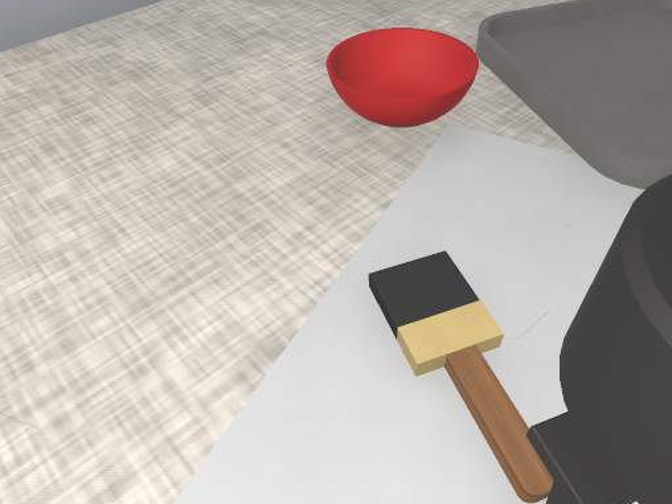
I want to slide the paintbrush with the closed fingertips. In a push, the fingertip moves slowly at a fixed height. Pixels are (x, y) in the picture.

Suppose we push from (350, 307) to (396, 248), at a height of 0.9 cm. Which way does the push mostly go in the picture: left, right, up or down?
up

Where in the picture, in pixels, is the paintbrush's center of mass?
(452, 342)

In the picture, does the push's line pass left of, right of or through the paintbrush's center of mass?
Left of it

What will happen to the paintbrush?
It slides, and turns clockwise by about 15° (seen from above).
